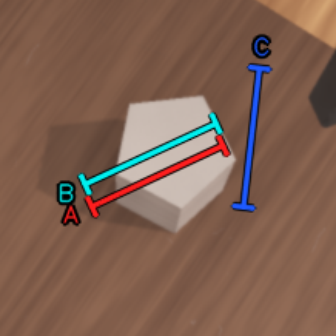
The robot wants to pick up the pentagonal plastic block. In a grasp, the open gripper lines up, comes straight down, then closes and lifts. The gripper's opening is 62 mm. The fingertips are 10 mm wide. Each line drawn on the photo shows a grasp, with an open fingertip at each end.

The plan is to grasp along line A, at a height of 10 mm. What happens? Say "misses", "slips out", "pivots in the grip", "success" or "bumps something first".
success
